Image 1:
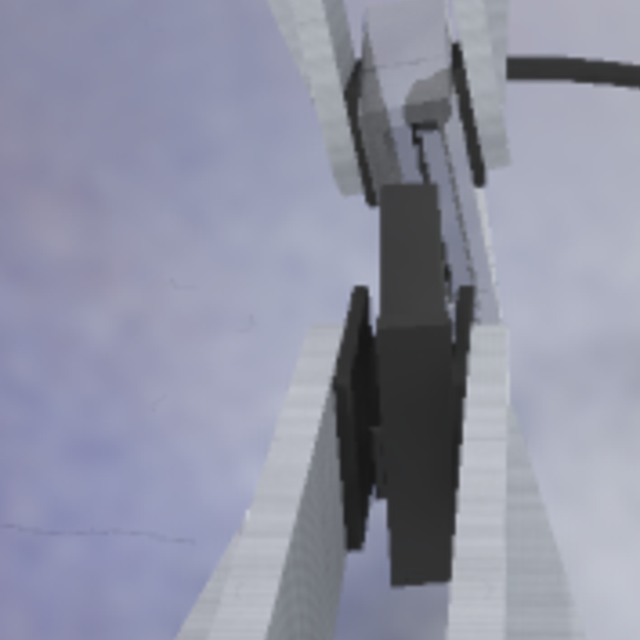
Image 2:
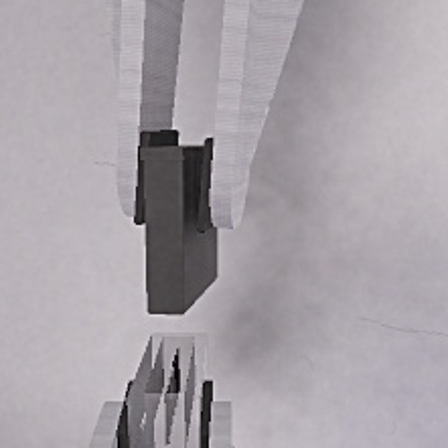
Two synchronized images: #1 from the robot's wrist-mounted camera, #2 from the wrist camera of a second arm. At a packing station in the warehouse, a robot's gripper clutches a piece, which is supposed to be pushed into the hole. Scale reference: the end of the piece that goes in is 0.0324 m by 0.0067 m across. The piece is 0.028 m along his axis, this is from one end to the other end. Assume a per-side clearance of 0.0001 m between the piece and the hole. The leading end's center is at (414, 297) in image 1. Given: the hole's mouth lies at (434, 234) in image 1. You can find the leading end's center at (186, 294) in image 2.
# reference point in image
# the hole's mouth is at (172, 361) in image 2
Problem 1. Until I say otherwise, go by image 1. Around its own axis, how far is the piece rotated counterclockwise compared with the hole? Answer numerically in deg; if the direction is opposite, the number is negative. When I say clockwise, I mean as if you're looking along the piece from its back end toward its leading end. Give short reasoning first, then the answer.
Across its leading end, its midline runs from (386, 299) to (442, 295)
Matched to the hole, that would run from (386, 302) to (441, 292)
So it's rolled about 9° clockwise
Final answer: -9

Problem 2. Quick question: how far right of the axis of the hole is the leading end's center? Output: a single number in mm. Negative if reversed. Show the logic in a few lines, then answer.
Leading end at (414, 297), hole at (434, 234)
Gap along the axis ≈ 13.6 mm
Pushed straight in, it lands at (412, 237)
Its miss has a component of 21.8 px left
Scale that way ≈ 7.71 px/mm
Offset = 21.8 / 7.71 = 2.8 mm
Final answer: -2.8

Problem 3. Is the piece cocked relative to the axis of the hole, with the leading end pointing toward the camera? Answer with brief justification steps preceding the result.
If it were straight, the piece would be seen about 34° from end-on
It's seen about 36° from end-on
Its back end leans 36 - 34 = 2° away from the camera, so its leading end points toward the camera
Final answer: Yes
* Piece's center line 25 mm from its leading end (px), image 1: (419, 441)
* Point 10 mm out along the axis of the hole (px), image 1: (436, 276)
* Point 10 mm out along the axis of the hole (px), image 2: (171, 312)
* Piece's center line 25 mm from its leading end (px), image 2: (184, 163)
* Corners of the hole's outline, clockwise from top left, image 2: (163, 336), (194, 336), (184, 393), (144, 393)
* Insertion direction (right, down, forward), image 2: [0.00, 0.98, 0.20]
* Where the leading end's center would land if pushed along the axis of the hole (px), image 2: (187, 361)

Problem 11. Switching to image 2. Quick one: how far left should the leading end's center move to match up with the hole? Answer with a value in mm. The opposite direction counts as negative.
2.8
